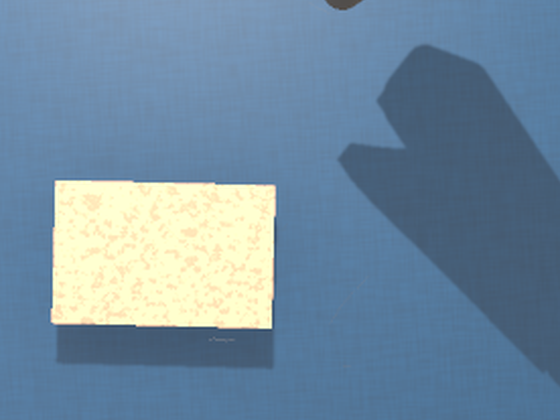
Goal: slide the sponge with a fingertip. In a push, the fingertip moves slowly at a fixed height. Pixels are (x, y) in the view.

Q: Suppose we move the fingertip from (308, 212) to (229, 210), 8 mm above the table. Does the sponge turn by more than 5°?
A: Yes.

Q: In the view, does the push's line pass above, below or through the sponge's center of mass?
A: Above it

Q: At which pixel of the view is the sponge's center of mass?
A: (164, 252)

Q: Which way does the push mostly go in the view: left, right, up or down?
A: left
